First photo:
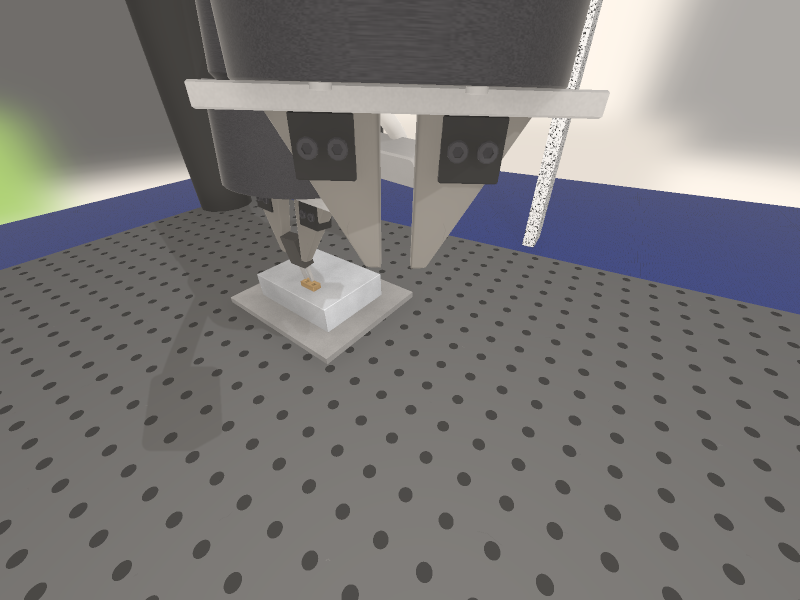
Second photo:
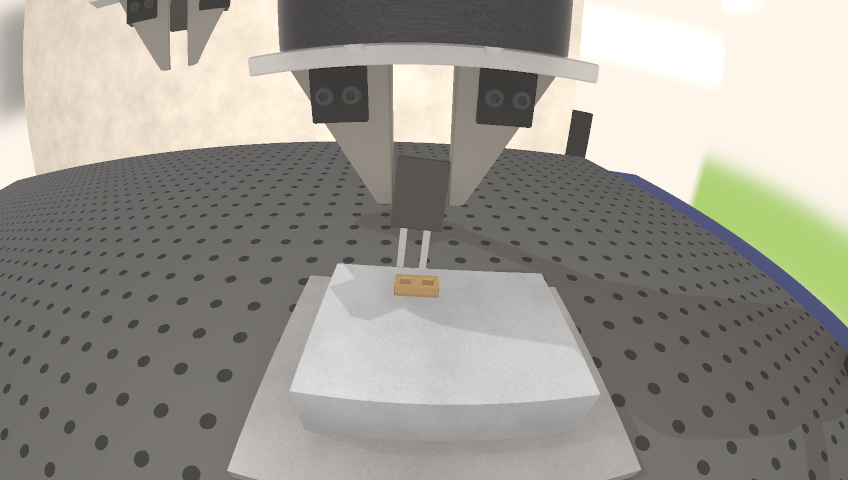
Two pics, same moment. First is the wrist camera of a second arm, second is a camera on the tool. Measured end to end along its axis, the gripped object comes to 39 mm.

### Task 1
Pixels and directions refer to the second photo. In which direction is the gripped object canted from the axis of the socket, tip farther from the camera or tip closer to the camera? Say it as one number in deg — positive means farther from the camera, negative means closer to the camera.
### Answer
-8.5
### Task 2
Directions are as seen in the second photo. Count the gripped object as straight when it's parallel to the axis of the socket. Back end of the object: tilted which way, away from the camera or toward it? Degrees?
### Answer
Away from the camera, 8.5°
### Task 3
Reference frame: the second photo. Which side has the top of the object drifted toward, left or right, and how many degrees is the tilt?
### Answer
Right, 3.2°
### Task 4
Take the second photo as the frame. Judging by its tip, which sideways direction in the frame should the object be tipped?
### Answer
Right
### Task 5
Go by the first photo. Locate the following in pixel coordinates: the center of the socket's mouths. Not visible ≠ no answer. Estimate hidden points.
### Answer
(310, 282)
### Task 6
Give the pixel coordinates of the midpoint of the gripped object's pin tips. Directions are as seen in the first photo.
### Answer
(309, 279)
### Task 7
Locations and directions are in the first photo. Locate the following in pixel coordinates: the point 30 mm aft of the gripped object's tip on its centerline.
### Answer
(295, 246)
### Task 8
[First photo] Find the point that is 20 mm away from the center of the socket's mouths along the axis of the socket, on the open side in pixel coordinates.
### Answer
(305, 260)
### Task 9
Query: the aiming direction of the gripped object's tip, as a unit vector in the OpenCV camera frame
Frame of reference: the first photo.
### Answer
[0.15, 0.75, 0.64]
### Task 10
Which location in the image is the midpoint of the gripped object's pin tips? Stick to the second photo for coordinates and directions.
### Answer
(411, 266)
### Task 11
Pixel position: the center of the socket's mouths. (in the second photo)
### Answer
(416, 281)
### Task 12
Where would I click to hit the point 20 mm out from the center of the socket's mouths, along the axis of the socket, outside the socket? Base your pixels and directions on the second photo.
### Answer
(420, 231)
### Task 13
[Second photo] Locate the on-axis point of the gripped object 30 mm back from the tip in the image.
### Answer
(421, 183)
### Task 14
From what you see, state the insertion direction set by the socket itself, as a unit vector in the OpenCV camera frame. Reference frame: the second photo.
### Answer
[-0.07, 0.88, 0.46]
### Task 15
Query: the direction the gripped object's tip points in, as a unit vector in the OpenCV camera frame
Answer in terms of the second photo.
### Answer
[-0.12, 0.94, 0.33]
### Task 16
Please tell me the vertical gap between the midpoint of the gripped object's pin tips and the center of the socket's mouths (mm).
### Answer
4.9 mm
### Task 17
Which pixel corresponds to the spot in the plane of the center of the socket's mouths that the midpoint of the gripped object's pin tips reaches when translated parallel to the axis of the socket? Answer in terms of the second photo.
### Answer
(410, 277)
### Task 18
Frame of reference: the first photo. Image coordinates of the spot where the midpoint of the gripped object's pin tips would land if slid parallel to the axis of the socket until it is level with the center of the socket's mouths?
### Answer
(310, 284)
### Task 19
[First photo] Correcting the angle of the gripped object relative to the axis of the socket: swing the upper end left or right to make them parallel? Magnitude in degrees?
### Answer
right, 8.9 degrees
